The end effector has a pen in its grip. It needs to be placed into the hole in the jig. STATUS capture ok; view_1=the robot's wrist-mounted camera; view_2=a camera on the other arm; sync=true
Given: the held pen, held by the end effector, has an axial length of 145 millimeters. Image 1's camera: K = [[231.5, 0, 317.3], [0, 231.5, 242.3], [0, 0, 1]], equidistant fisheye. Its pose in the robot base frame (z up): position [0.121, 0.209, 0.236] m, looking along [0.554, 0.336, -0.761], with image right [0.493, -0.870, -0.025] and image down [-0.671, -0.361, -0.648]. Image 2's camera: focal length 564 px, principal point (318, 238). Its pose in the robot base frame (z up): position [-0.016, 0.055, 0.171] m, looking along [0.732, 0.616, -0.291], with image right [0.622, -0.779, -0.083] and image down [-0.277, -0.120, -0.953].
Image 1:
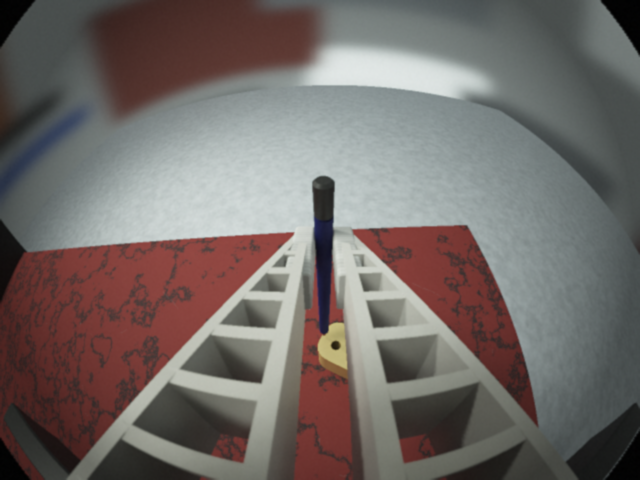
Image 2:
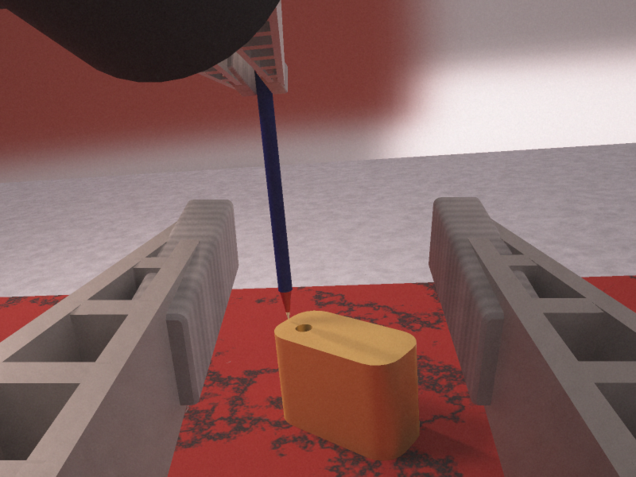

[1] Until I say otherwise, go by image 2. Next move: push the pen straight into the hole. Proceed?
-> Not yet. Move the pen 7.1 mm right and 9.8 mm toward the camera. Then guide it straight in.
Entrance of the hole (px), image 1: (335, 345)
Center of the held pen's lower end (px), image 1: (324, 336)
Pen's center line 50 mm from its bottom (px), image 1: (324, 312)
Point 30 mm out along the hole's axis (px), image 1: (337, 334)
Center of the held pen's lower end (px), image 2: (288, 318)
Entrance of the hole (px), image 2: (303, 328)
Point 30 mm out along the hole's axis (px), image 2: (298, 270)
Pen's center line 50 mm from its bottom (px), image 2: (278, 223)
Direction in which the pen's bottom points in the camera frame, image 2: [0.08, 0.95, 0.29]
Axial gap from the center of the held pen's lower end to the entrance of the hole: 1.2 mm
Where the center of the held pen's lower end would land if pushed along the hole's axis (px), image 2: (288, 321)
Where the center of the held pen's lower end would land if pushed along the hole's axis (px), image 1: (324, 336)
